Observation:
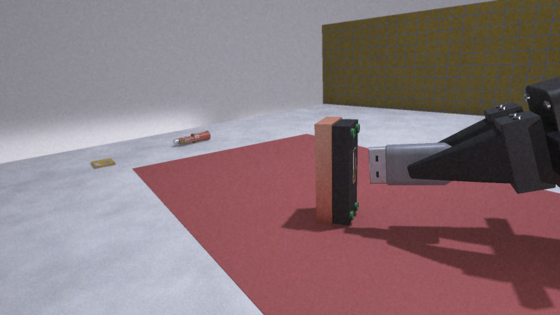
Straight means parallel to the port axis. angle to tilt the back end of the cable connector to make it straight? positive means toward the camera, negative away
+3°

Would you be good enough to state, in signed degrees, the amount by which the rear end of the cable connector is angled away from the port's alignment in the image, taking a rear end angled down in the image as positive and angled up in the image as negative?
-6°

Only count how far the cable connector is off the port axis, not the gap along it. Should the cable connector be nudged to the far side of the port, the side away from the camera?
Yes

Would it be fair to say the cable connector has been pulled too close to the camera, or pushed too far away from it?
pulled
